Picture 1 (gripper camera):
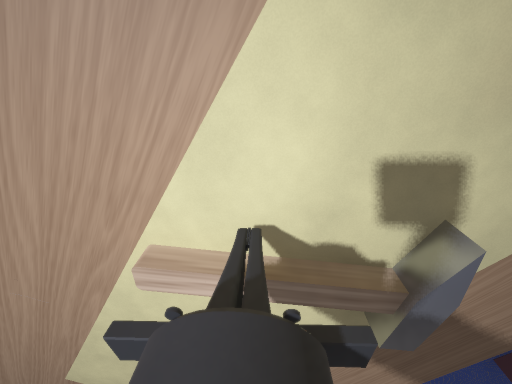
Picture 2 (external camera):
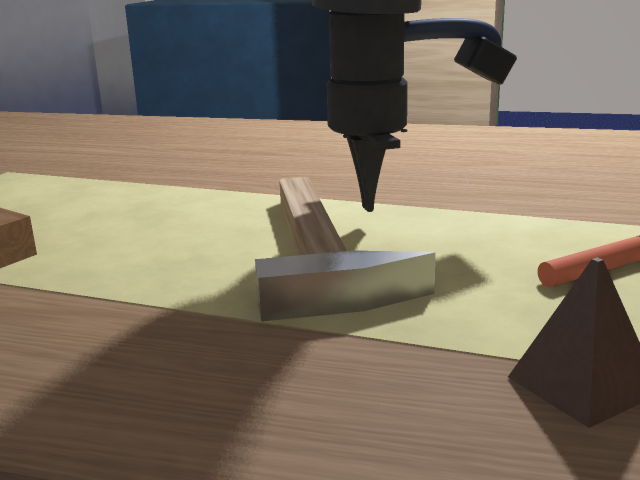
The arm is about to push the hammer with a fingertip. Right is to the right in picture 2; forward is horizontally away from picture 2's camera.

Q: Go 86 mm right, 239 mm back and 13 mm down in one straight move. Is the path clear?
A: No
